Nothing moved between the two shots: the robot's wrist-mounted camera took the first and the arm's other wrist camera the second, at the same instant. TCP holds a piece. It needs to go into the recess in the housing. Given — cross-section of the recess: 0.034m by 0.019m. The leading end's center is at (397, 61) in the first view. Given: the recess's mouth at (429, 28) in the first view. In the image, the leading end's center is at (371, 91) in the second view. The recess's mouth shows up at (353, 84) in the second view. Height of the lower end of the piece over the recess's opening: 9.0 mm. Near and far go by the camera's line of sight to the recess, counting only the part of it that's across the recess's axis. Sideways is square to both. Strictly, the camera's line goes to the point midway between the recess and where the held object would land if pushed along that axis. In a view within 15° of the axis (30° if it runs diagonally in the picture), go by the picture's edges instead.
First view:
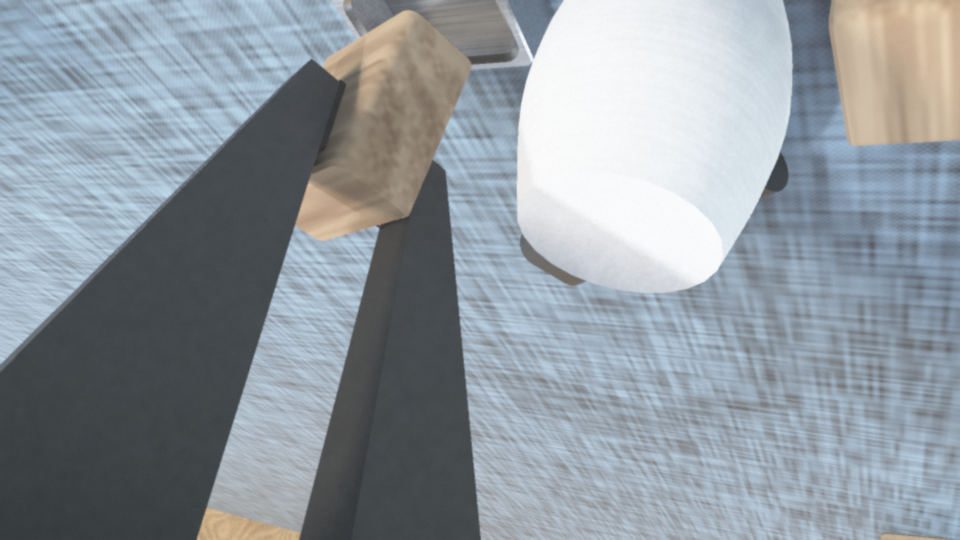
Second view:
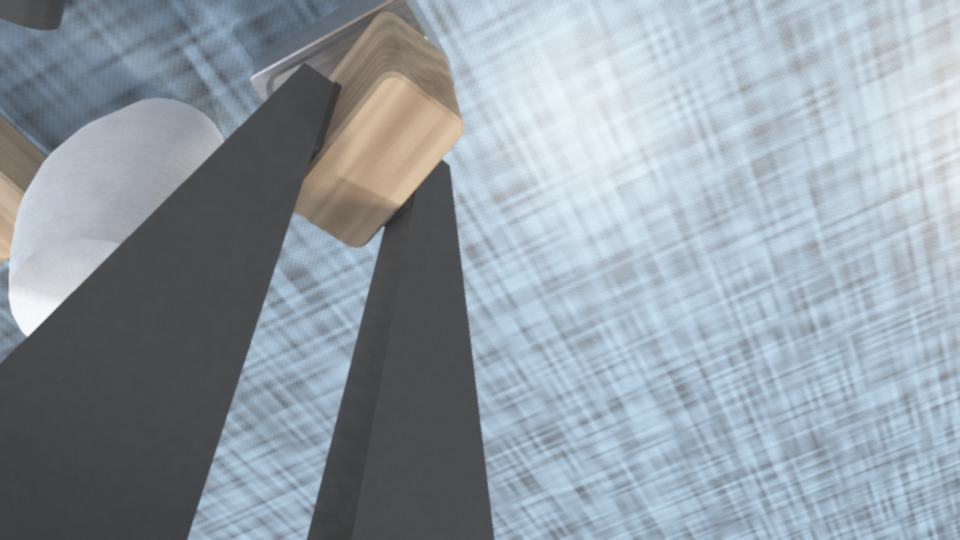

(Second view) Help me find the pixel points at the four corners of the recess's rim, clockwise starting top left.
(265, 84), (398, 12), (439, 84), (313, 150)
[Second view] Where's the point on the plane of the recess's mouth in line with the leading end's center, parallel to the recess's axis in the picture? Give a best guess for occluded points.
(371, 74)
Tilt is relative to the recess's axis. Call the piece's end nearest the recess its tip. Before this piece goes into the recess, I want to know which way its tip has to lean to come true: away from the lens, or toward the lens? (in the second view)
Toward the lens
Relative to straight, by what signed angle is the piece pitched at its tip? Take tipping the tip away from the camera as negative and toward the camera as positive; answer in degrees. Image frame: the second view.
-3°
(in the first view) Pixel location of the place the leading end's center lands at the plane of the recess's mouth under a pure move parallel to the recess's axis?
(411, 31)
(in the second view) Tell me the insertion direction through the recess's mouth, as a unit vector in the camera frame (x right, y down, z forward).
[-0.11, -0.59, 0.80]
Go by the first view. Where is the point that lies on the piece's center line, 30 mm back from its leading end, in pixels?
(341, 177)
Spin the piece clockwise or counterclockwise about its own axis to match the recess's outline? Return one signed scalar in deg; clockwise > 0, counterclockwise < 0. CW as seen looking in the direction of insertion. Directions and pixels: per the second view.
22
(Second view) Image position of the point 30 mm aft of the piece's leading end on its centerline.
(373, 150)
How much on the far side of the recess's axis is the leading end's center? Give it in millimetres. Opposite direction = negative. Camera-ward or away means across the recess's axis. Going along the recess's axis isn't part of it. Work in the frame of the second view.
-3
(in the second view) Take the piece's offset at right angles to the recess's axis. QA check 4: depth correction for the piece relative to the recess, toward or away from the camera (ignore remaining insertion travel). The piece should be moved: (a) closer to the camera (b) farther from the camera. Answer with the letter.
b
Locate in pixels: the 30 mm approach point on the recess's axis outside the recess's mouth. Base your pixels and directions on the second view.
(352, 146)
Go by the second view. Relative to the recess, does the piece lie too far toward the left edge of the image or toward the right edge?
It lies too far toward the right edge.
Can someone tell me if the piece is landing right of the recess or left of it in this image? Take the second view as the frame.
It's landing right of it.
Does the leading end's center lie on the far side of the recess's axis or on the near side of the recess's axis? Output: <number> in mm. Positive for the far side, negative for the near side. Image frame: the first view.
3
